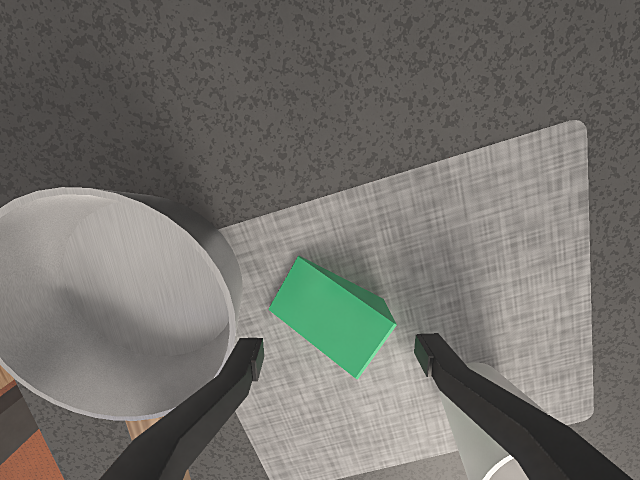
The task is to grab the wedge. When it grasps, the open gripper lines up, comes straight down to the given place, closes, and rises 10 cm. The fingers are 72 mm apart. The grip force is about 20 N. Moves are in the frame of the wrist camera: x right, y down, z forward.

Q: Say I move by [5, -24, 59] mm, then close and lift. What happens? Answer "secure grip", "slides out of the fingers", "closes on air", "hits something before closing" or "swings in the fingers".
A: slides out of the fingers

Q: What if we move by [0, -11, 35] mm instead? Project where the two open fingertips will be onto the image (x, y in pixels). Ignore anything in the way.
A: [276, 306] and [394, 303]

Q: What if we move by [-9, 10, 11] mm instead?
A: [250, 358] and [388, 354]

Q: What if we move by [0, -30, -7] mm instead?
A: [260, 286] and [420, 283]

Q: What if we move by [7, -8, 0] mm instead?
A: [279, 330] and [429, 327]

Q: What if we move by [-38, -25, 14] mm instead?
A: [197, 289] and [333, 286]

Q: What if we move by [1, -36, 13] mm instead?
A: [270, 268] and [406, 265]
